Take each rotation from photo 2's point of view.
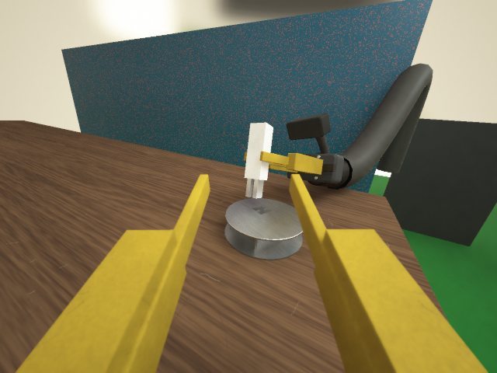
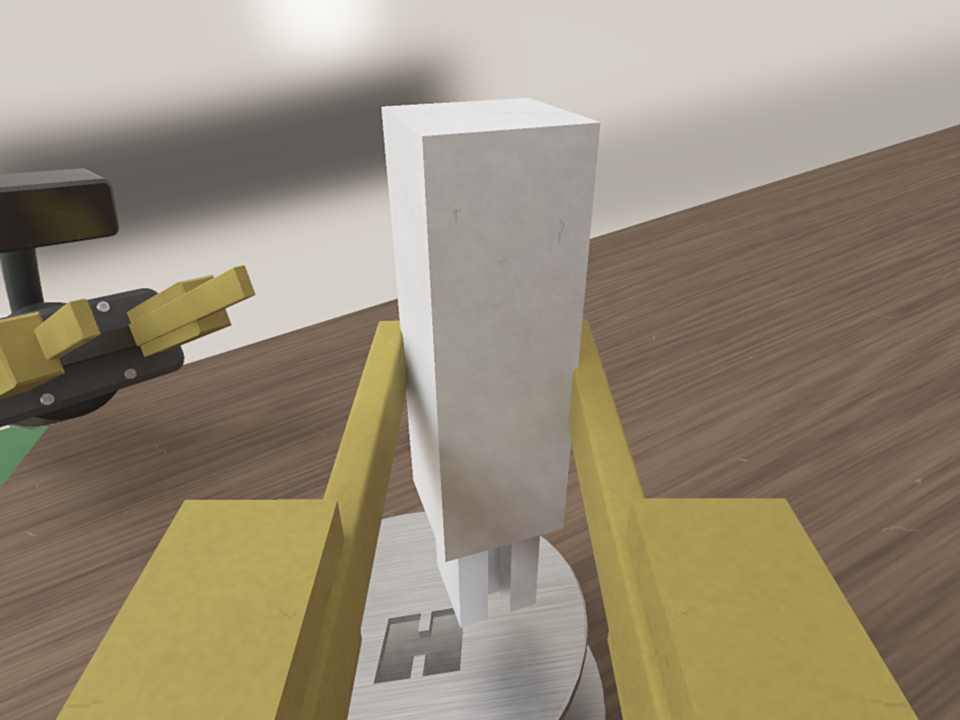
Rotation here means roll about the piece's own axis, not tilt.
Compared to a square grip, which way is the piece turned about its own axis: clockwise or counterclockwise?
Counterclockwise
